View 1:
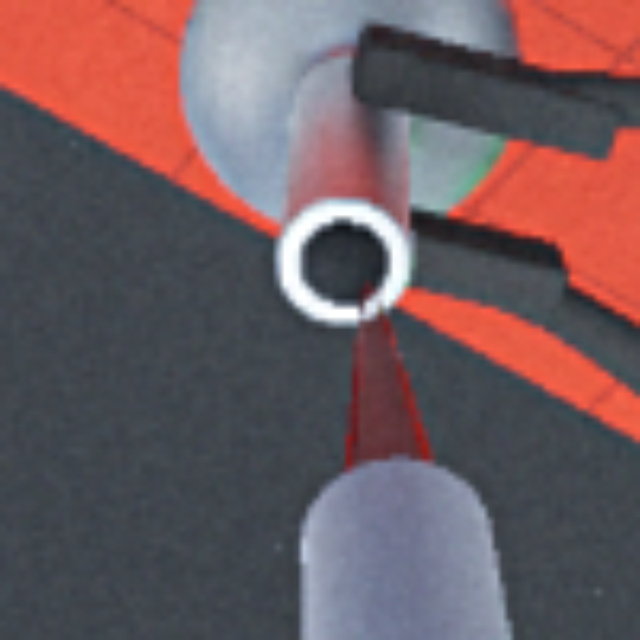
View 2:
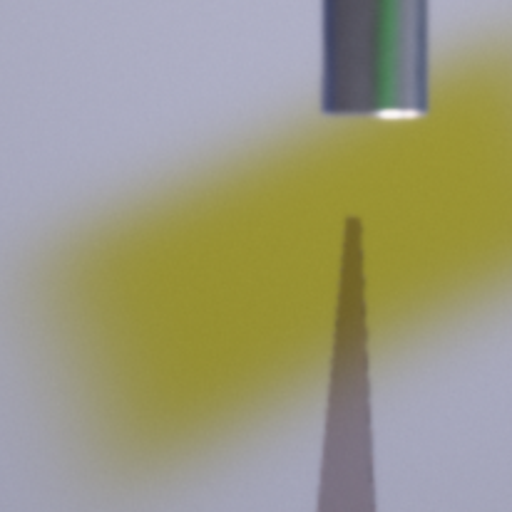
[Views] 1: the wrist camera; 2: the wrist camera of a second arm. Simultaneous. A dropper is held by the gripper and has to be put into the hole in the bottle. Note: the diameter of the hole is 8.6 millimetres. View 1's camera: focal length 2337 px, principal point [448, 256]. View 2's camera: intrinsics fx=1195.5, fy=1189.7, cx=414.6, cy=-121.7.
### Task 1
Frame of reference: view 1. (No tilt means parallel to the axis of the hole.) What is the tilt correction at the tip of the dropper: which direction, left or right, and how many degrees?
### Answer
Right, 3°
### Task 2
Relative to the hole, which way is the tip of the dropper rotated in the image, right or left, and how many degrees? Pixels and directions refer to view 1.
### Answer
Left, 3 degrees
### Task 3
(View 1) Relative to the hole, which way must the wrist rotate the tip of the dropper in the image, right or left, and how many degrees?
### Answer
Right, 3 degrees
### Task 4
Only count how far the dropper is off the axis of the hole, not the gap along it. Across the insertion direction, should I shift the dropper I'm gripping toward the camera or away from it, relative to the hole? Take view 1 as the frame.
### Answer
I should shift it away from the camera.
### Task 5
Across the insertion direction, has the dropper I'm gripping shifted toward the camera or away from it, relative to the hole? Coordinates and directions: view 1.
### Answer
It has shifted toward the camera.
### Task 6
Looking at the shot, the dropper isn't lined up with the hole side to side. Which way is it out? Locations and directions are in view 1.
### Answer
Right
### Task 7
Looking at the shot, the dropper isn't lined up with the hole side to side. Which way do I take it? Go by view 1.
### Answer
Left
